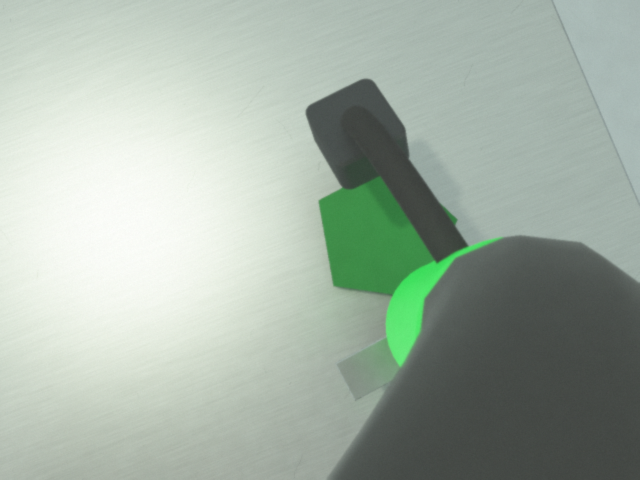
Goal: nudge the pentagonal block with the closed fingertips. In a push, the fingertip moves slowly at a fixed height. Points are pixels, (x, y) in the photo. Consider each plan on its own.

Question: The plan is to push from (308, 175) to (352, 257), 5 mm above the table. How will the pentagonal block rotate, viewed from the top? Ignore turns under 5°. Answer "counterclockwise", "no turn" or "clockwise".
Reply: counterclockwise

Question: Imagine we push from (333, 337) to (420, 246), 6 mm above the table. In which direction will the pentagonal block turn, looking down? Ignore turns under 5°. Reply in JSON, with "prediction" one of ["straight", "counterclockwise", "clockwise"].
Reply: {"prediction": "counterclockwise"}

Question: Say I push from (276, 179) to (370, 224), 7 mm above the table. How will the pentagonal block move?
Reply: It slides along with almost no turn.

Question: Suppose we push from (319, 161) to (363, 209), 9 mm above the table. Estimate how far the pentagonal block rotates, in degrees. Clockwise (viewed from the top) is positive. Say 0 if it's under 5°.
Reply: 0

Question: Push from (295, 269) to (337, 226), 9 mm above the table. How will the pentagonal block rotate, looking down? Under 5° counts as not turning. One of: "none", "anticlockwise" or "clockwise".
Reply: clockwise

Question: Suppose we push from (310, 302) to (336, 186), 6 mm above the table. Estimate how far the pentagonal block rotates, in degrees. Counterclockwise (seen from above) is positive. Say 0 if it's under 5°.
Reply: -49

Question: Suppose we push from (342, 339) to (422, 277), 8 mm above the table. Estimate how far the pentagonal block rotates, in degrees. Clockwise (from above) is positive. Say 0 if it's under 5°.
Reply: -30

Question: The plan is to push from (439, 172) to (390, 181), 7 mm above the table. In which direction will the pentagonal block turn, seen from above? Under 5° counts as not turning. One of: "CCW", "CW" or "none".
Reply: CCW

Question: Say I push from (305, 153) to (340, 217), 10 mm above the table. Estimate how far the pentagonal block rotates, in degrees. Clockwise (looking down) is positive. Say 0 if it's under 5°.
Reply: -12

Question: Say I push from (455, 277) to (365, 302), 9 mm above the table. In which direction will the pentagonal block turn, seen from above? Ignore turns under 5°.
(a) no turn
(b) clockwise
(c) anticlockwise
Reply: b

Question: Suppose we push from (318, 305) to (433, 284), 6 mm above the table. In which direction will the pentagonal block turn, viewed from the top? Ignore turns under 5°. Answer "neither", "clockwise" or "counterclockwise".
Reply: counterclockwise
